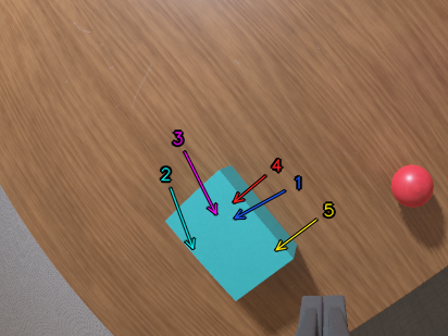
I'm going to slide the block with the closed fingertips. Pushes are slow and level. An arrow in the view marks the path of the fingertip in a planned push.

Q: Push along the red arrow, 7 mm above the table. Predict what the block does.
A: It slides, and turns counterclockwise by about 20° (seen from above).
